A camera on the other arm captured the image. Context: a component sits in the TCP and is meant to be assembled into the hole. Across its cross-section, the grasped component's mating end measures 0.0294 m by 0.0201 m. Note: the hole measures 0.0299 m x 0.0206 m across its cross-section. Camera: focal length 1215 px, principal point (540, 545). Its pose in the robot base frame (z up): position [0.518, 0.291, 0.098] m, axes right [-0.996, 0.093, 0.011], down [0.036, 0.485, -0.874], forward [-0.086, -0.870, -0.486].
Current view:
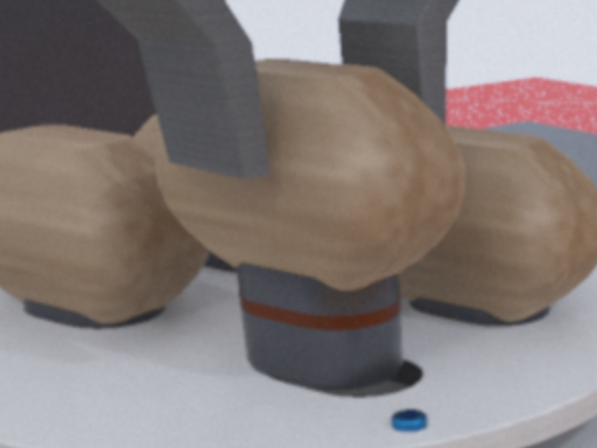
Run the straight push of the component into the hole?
Not yet. Shift the component 3 mm right and 3 mm closer to the camera. Then slide it straight in.

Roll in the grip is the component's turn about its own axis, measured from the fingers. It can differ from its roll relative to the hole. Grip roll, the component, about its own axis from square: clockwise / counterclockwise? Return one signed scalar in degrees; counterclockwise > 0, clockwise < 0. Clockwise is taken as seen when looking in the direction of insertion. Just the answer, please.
13

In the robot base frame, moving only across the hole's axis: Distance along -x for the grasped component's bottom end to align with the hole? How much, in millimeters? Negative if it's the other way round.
3

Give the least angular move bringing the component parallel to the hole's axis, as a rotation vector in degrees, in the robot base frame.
[0, 0, 0]

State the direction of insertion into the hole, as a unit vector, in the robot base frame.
[0.00, 0.00, -1.00]

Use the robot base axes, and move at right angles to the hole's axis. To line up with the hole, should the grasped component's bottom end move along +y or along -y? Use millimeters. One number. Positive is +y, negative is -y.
2

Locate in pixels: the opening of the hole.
(343, 370)

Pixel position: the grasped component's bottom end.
(324, 364)

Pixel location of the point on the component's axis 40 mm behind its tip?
(305, 128)

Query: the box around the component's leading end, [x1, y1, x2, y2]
[251, 342, 398, 389]

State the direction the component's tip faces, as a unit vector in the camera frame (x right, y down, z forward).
[-0.01, 0.87, 0.49]

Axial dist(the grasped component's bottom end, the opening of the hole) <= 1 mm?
yes

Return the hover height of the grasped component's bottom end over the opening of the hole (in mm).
0 mm

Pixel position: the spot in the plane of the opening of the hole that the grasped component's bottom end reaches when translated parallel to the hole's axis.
(324, 365)
